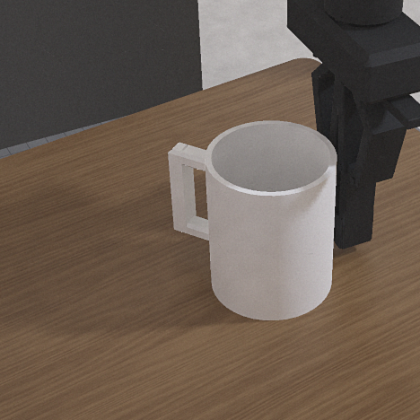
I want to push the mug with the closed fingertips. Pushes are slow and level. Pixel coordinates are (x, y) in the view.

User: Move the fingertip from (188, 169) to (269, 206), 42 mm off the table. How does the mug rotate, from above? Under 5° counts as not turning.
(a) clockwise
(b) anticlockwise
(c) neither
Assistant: a
